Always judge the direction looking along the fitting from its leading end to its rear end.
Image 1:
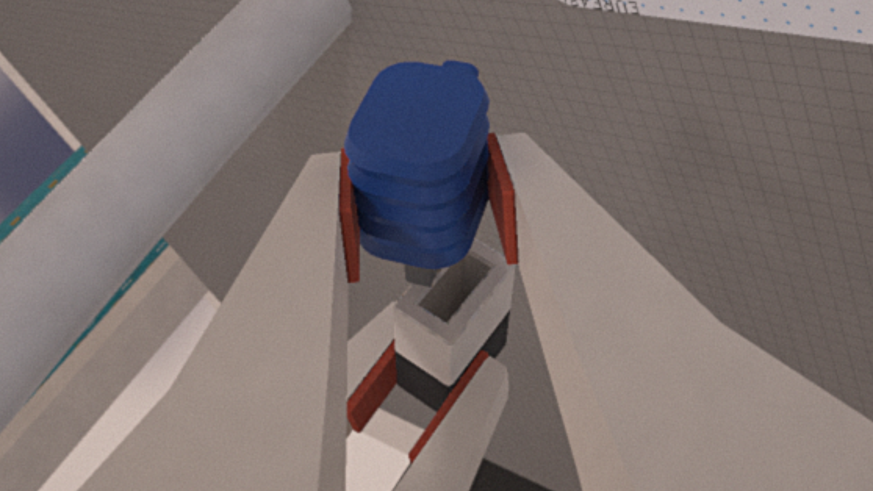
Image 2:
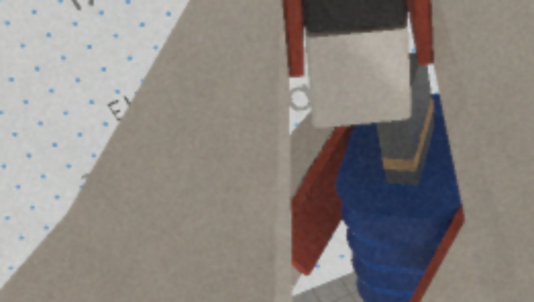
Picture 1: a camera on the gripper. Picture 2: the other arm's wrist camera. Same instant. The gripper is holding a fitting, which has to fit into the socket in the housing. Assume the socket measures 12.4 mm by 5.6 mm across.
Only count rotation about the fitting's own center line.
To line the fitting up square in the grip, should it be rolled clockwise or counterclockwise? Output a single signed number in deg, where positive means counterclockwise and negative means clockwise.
-23
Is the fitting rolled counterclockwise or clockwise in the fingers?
Counterclockwise
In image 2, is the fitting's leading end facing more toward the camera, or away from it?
Toward
